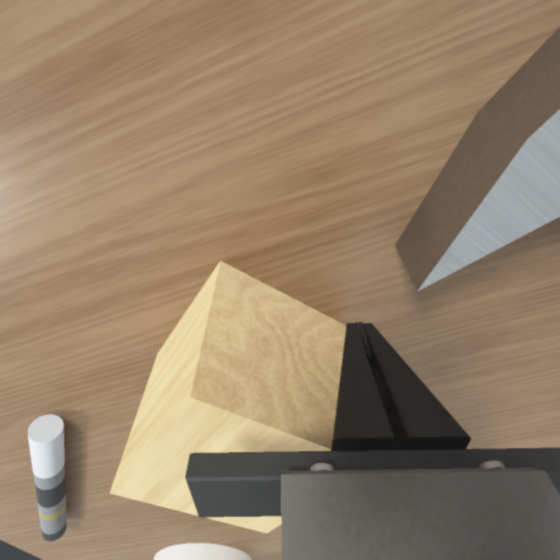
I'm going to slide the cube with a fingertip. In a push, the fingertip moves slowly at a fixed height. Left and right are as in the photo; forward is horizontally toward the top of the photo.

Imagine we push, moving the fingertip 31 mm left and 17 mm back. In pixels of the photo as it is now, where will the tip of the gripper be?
(263, 364)

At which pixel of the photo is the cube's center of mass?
(243, 397)

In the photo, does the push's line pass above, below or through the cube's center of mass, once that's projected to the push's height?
Above it

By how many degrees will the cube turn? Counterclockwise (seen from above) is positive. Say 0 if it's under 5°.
16
